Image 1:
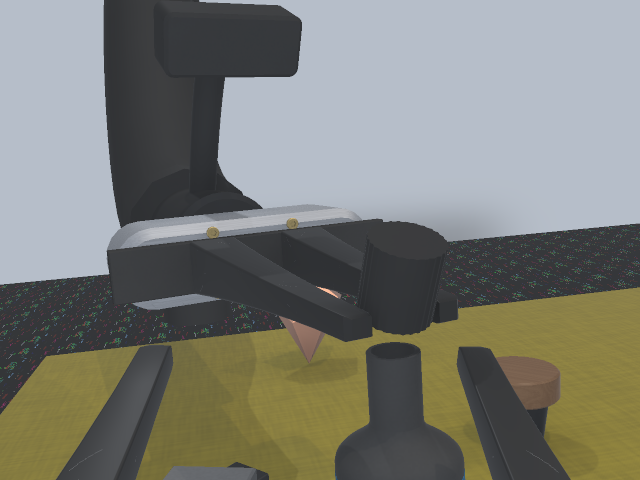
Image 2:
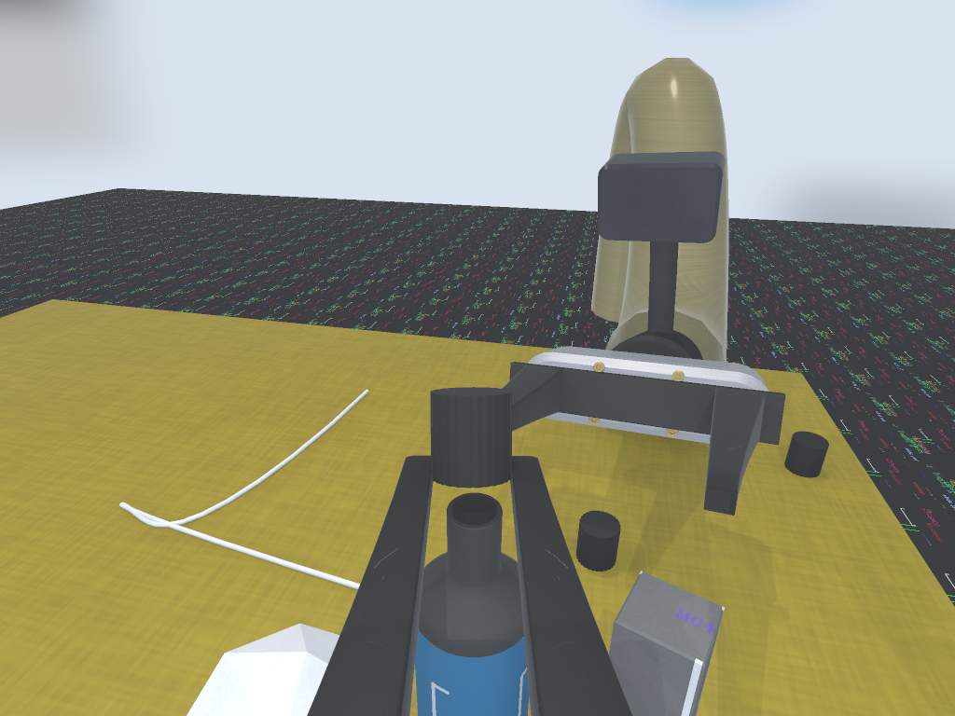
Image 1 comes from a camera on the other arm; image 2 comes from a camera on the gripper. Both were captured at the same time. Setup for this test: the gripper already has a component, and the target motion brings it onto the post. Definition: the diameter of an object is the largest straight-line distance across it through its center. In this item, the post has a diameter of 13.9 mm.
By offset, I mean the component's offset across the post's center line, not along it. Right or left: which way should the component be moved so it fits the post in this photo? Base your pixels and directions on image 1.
left
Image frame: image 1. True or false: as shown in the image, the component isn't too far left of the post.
True
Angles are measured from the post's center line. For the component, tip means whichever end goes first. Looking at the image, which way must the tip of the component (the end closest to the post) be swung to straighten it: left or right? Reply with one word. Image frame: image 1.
right
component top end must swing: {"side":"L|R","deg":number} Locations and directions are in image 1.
{"side":"L","deg":11}
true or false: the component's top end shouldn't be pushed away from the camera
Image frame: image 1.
false
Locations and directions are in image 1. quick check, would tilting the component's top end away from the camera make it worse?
no
